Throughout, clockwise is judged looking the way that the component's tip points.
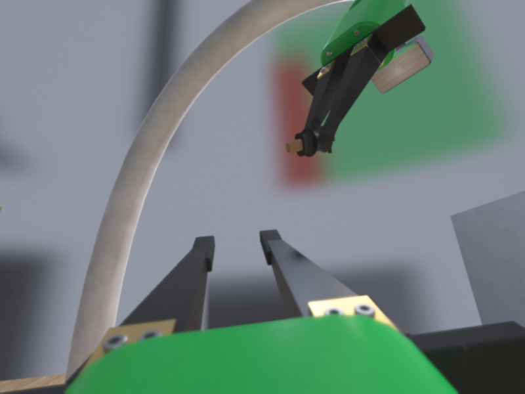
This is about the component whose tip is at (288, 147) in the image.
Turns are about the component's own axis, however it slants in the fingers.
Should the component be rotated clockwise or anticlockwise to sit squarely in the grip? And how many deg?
Clockwise, 13°
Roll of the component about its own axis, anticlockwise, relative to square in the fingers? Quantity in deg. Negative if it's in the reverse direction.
+13
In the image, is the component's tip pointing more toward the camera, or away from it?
Toward
